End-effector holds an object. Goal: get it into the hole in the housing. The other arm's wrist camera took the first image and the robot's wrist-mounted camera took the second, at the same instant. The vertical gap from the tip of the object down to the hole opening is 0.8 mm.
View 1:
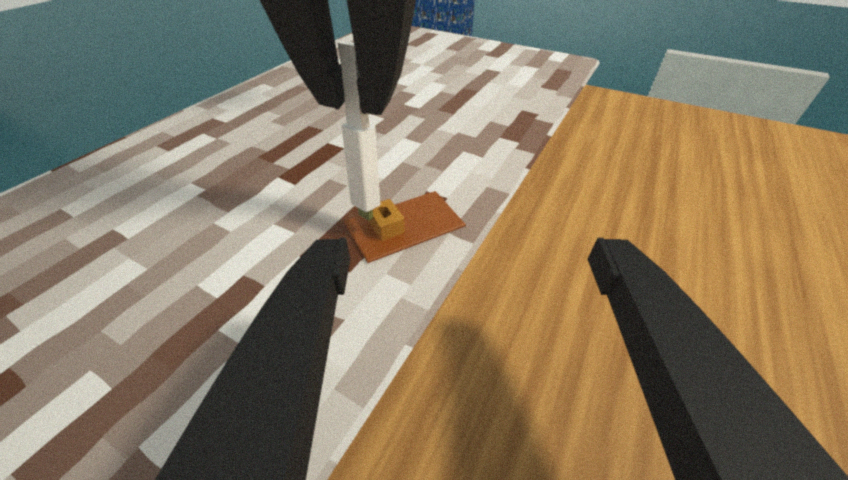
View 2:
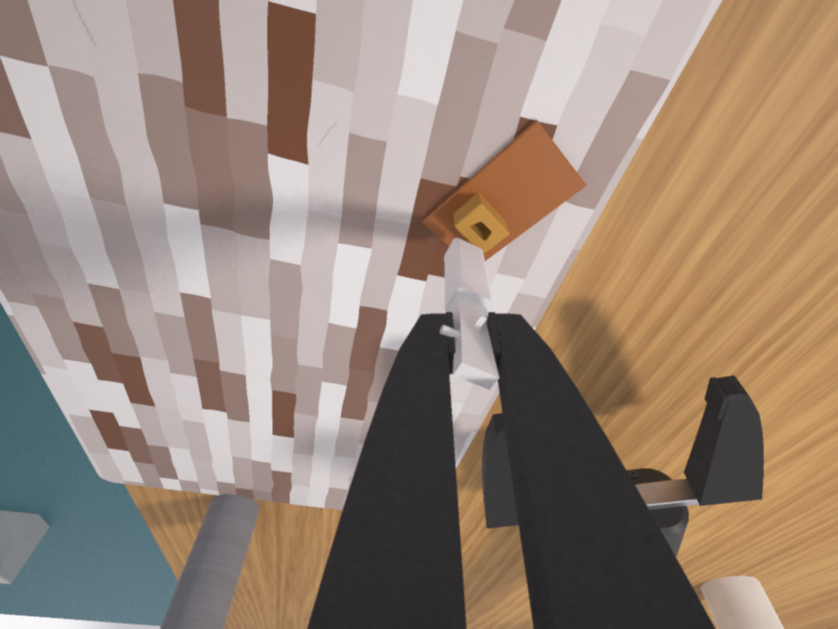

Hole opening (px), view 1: (384, 211)
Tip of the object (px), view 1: (366, 216)
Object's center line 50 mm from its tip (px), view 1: (357, 119)
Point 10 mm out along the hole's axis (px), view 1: (383, 196)
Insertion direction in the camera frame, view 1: [0.00, 0.71, 0.71]
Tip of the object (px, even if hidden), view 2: (462, 246)
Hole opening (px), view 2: (481, 230)
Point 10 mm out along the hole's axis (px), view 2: (484, 243)
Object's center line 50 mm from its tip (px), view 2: (469, 311)
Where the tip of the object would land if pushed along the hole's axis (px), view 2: (462, 245)
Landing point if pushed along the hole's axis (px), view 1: (366, 217)

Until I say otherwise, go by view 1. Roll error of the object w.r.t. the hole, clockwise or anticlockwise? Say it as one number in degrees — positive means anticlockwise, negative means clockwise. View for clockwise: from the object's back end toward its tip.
+20

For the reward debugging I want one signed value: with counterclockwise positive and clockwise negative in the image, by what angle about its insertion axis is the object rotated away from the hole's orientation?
20°

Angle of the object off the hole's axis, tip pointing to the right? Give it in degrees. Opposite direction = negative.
-2

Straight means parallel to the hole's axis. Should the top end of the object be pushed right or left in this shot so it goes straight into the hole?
Left.

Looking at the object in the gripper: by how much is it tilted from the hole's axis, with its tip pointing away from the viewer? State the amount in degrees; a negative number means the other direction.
-8

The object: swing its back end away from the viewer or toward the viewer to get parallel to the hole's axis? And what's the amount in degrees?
Toward, 8 degrees

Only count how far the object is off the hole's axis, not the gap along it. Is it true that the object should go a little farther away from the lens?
Yes
